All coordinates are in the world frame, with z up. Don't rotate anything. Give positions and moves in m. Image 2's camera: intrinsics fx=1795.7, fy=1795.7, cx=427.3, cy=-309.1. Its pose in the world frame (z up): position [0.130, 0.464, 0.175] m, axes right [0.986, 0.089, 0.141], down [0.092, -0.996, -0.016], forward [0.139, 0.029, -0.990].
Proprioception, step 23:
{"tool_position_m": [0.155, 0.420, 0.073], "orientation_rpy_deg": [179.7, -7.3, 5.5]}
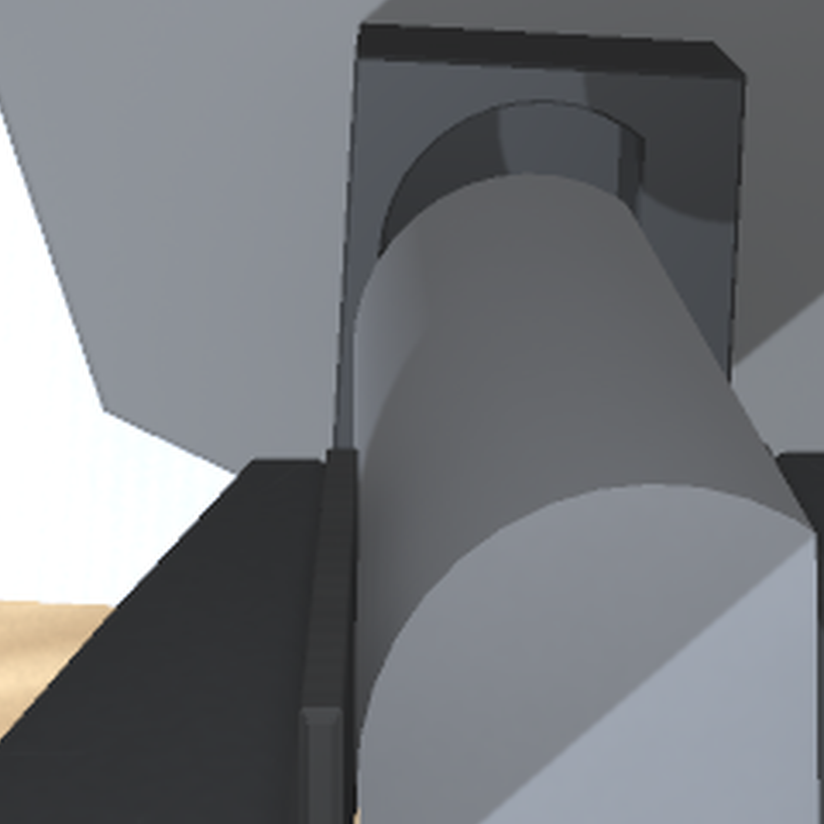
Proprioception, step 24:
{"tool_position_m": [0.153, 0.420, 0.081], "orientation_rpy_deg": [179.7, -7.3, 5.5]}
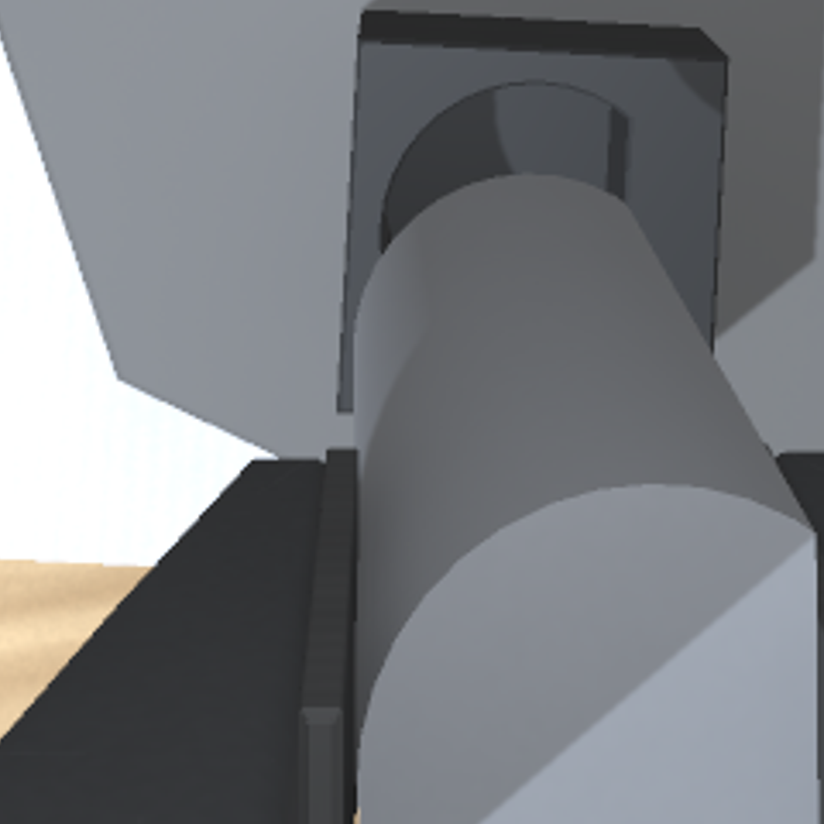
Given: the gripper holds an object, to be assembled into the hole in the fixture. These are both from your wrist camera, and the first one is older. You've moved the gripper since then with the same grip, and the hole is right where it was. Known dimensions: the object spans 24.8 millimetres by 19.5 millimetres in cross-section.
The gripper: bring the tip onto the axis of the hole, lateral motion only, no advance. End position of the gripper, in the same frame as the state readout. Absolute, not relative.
[0.156, 0.420, 0.081]

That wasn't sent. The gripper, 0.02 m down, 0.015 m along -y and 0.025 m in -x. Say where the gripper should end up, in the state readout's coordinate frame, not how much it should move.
[0.128, 0.405, 0.061]
